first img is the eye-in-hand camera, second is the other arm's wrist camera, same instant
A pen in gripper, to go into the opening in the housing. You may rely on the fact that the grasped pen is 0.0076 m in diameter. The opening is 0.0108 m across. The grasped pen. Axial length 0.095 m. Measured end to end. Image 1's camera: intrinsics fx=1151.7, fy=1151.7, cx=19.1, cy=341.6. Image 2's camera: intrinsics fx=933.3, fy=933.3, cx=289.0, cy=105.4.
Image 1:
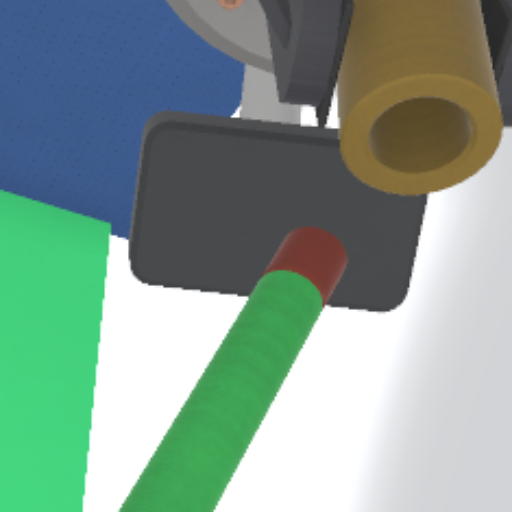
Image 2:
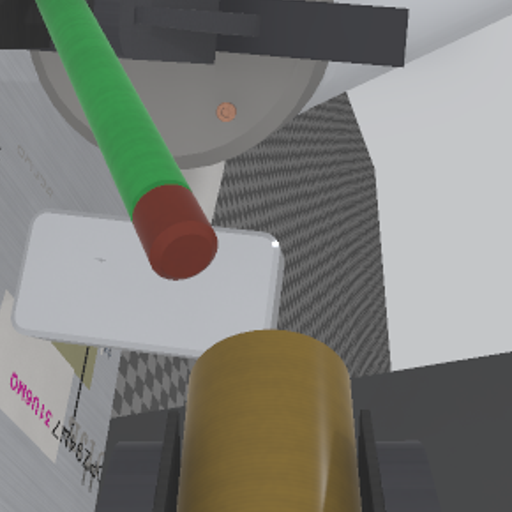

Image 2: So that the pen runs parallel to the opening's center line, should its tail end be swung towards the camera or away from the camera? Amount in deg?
5 deg towards

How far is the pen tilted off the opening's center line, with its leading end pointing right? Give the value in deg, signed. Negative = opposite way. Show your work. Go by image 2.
Leading end at (186, 256)
50 mm back along its center line: (90, 62)
If it were straight, that would be at (212, 33)
The difference has a component of 119.4 px left
At about 6.7 px/mm, that's 119.4 / 6.7 = 17.8 mm
Its tail end leans asin(17.8 / 50) = 21° that way, so its leading end points right
Answer: 21

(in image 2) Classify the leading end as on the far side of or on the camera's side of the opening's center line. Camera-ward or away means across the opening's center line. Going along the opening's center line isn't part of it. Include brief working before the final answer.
Leading end at (186, 256), opening at (269, 384)
Gap along the axis ≈ 6.8 mm
Pushed straight in, it lands at (181, 302)
Its miss has a component of 78.0 px towards the camera
Scale that way ≈ 6.81 px/mm
Offset = 78.0 / 6.81 = 11.5 mm
Answer: camera's side
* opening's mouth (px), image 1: (419, 139)
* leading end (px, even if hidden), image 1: (317, 249)
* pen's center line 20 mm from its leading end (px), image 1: (254, 358)
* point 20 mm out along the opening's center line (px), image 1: (435, 269)
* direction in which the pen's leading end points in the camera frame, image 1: [0.49, -0.62, 0.61]
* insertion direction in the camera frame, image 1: [0.14, -0.76, 0.63]
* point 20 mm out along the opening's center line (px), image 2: (269, 257)
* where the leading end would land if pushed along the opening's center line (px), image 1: (316, 208)
